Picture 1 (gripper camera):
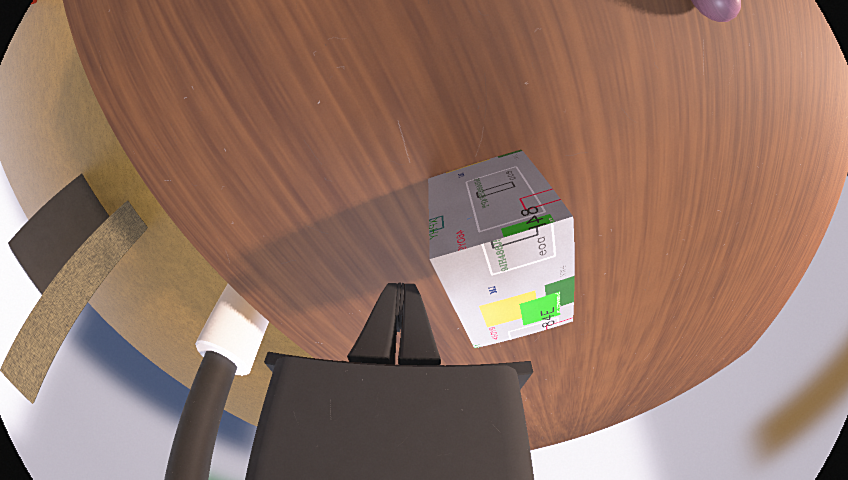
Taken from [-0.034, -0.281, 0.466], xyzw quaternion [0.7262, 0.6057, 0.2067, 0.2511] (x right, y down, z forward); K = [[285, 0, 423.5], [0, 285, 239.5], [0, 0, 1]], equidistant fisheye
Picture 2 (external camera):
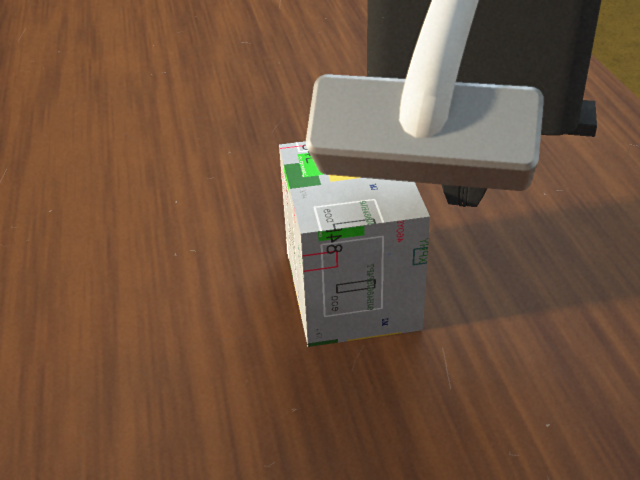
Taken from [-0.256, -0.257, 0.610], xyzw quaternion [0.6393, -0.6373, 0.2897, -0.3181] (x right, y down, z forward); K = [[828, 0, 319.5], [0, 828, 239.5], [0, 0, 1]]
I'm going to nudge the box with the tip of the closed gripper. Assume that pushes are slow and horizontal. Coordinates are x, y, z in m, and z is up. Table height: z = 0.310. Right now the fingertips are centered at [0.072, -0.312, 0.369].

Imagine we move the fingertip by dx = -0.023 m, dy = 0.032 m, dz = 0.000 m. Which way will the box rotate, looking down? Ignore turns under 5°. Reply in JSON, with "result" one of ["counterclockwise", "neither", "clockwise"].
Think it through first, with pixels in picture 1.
The push goes from [401, 291] to [459, 248].
In picture 1, it goes mostly right.
The center of mass is at [501, 248]. Projected to the push's height, it's at [510, 276].
The push's line passes above the center of mass.
Pushing right, above the center of mass, turns it clockwise.
Answer: {"result": "clockwise"}

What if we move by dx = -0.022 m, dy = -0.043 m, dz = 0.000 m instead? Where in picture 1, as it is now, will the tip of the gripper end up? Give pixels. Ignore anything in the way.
[309, 270]

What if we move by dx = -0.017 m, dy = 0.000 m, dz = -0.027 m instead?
[398, 234]

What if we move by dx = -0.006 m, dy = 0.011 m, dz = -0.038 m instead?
[421, 234]
